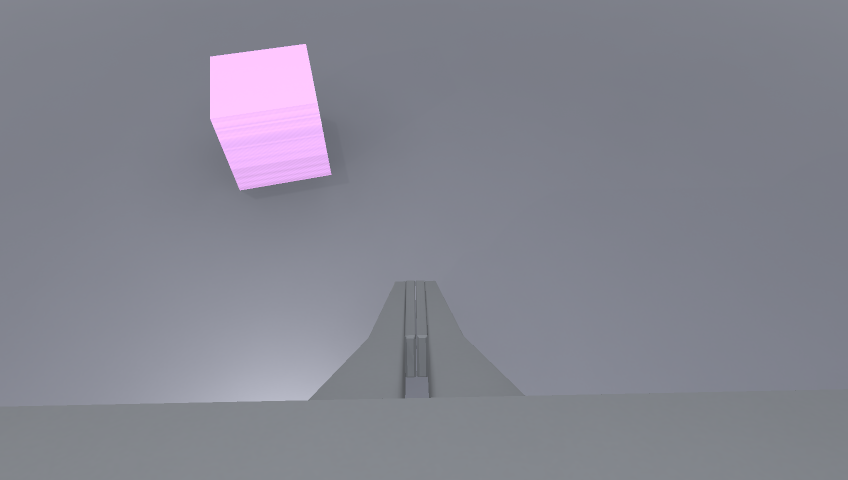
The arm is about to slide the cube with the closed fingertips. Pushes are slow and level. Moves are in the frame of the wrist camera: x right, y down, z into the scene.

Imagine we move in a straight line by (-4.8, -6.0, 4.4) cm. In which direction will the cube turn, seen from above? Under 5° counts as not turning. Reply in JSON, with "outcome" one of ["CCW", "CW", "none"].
{"outcome": "CCW"}

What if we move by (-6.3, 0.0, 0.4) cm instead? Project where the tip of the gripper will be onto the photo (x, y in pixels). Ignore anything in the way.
(198, 295)

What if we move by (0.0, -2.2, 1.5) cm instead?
(416, 222)

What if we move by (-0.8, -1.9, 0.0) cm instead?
(385, 228)

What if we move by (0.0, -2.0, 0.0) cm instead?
(415, 226)

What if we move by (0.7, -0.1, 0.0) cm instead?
(441, 294)
